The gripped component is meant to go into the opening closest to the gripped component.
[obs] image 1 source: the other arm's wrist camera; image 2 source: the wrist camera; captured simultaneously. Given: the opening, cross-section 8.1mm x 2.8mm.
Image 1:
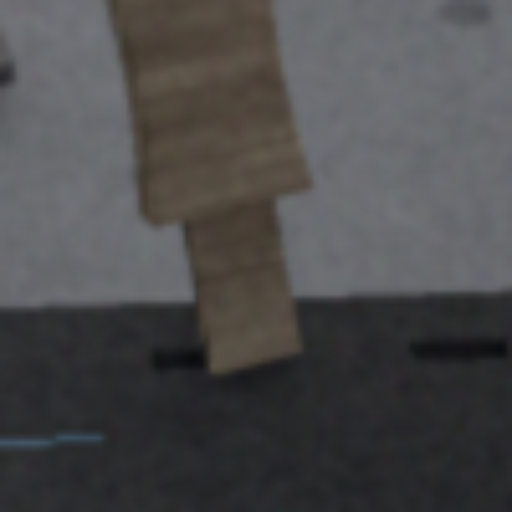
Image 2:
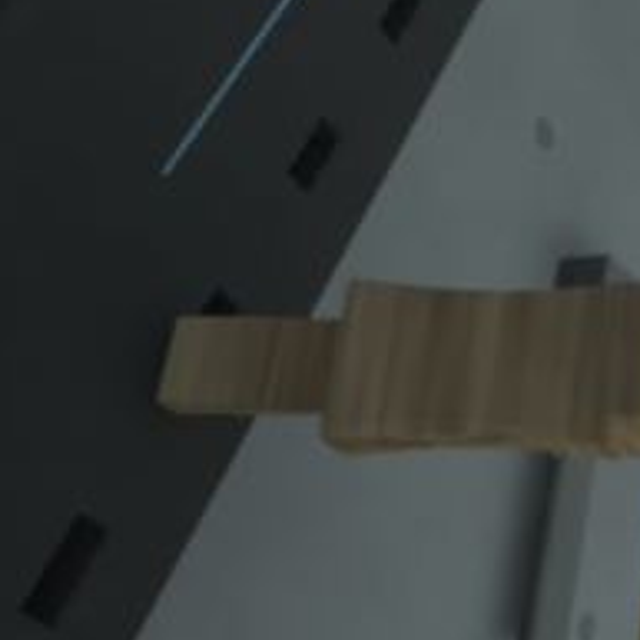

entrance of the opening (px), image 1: [199, 356]
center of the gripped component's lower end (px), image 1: [254, 359]
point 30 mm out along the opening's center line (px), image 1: [196, 55]
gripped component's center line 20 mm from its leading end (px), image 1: [213, 133]
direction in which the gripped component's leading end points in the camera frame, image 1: [0.18, 0.95, 0.24]
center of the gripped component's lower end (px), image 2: [175, 364]
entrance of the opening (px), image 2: [209, 333]
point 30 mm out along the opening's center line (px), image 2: [503, 309]
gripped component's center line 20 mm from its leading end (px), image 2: [419, 368]
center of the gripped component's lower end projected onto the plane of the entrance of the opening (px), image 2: [167, 364]
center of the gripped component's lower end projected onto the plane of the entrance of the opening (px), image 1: [254, 366]

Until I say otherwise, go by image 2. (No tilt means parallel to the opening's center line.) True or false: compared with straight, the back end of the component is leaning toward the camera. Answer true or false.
false

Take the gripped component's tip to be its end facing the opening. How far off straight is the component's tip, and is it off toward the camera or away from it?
19.7°, toward the camera

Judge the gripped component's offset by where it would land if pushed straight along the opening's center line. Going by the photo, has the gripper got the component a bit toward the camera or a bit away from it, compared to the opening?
A bit toward the camera, 4.3 mm.

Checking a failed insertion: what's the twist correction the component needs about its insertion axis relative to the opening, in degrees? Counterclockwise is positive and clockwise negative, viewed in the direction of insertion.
-13.9°

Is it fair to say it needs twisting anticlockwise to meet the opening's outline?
No

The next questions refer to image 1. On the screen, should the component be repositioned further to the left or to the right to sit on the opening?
It should be repositioned further to the left.

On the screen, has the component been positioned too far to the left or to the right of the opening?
It has been positioned too far to the right.

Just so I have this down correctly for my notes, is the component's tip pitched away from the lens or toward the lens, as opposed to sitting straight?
Toward

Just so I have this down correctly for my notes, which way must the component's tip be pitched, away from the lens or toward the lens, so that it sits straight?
Away
